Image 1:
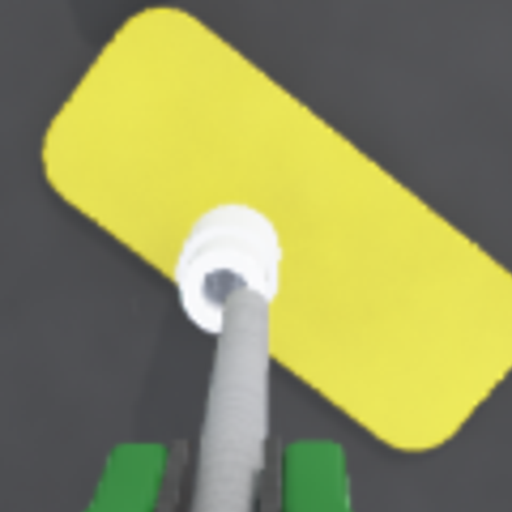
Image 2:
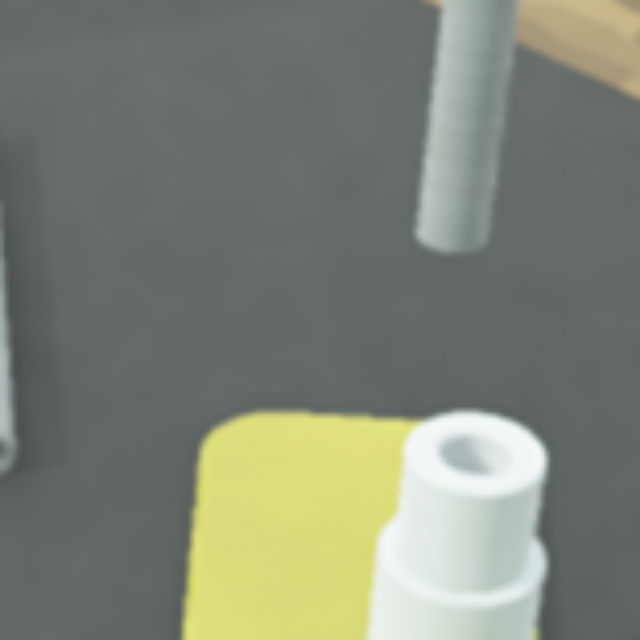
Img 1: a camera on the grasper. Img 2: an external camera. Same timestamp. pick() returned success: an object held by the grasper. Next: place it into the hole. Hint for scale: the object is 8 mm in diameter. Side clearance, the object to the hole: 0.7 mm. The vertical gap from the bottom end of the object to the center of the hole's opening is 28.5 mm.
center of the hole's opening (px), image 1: [224, 292]
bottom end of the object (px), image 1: [246, 309]
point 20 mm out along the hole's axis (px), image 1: [218, 316]
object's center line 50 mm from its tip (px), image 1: [237, 397]
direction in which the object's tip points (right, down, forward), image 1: [0.00, -0.31, 0.95]
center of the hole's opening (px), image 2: [476, 452]
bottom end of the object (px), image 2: [452, 235]
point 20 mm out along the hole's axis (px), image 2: [496, 311]
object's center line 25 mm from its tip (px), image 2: [478, 30]
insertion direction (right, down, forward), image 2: [-0.05, 0.77, 0.64]
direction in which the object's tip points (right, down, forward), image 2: [-0.05, 0.78, 0.63]
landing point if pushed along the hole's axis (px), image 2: [426, 439]
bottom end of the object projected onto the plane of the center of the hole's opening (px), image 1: [251, 274]
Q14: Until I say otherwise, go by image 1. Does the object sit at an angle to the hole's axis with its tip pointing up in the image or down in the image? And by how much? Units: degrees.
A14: up, 1 degree
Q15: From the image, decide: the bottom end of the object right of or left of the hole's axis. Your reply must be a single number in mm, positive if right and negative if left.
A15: 5
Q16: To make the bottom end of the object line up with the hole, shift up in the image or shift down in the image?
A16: down
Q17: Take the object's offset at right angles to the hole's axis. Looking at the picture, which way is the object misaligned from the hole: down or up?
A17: Up
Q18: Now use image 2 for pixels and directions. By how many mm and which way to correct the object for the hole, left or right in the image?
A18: 6 mm right
